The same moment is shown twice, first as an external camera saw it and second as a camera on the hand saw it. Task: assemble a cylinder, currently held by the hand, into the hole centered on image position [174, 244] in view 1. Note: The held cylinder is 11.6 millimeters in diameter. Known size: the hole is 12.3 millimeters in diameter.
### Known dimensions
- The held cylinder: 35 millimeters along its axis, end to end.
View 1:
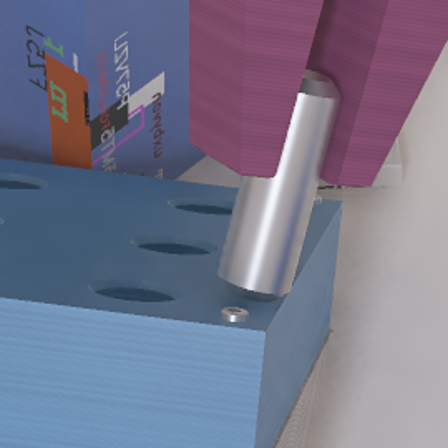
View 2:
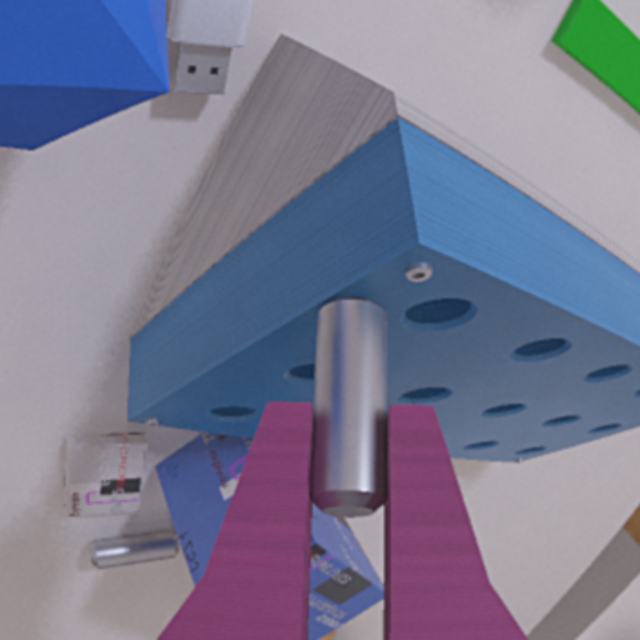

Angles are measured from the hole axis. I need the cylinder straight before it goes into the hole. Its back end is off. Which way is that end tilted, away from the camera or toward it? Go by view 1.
Toward the camera.
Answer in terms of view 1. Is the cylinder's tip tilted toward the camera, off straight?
No.
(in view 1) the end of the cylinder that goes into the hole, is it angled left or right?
left
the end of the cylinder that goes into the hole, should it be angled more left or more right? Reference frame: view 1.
right
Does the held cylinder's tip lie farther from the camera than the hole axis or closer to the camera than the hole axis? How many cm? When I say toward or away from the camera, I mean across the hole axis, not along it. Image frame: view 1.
3.3 cm closer
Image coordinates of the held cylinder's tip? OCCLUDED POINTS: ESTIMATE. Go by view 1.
(250, 292)
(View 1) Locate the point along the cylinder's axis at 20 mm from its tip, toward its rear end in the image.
(282, 168)
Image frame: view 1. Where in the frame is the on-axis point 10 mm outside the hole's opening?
(179, 185)
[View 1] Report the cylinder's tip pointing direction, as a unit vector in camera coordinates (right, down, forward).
[-0.25, 0.92, 0.30]
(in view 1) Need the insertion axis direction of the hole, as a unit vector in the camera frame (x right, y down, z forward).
[-0.11, 0.96, 0.27]
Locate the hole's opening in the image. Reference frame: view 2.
(316, 374)
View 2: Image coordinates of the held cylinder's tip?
(352, 308)
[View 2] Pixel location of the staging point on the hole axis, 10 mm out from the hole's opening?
(319, 418)
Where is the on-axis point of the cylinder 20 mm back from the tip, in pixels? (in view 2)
(350, 418)
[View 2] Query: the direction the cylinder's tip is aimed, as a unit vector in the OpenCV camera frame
[0.02, -0.87, 0.49]
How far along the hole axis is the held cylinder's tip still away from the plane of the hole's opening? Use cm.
0.1 cm
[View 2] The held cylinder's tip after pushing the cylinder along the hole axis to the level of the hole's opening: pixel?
(352, 304)
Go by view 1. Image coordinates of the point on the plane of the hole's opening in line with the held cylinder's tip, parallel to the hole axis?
(250, 297)
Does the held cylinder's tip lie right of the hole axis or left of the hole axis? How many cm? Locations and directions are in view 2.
0.8 cm right
